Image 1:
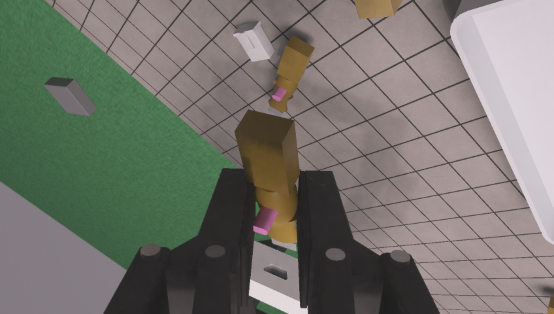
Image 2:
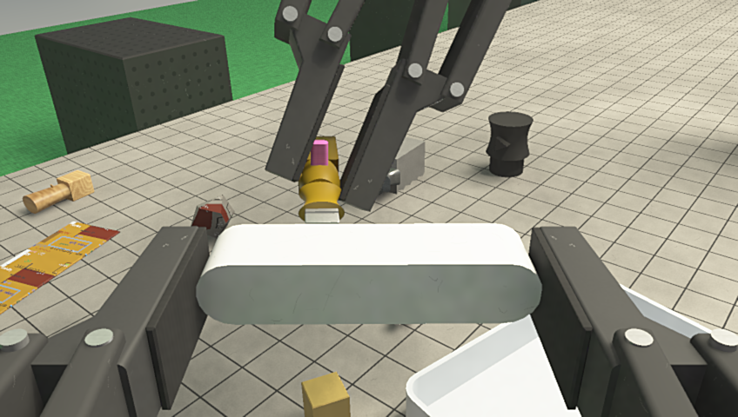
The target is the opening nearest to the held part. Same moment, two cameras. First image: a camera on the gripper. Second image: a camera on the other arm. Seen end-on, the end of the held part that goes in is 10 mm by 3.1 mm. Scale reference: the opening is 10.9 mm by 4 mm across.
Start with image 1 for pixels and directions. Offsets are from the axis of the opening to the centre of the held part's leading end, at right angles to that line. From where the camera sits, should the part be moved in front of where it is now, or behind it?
in front

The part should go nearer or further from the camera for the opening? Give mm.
Nearer, 2.1 mm.

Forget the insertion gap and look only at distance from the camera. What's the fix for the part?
Move it toward the camera.

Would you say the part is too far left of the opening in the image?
No

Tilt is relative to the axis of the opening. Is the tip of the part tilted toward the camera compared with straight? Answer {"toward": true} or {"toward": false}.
{"toward": true}

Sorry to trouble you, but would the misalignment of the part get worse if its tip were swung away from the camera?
No

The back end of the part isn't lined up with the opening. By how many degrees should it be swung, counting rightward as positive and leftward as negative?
+5°

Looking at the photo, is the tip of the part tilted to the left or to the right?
To the right.
